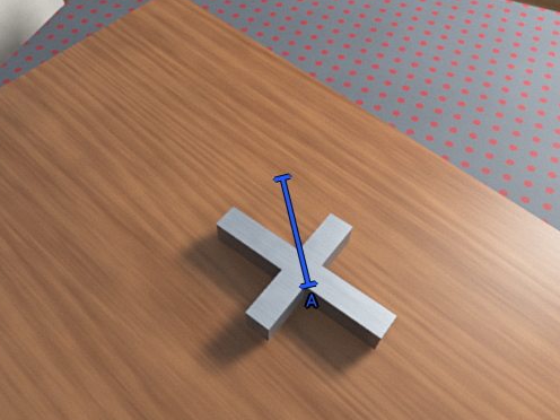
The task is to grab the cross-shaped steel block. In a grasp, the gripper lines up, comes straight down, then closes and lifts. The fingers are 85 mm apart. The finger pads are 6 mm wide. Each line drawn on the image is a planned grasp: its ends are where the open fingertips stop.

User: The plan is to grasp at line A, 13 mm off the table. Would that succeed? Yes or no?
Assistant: No
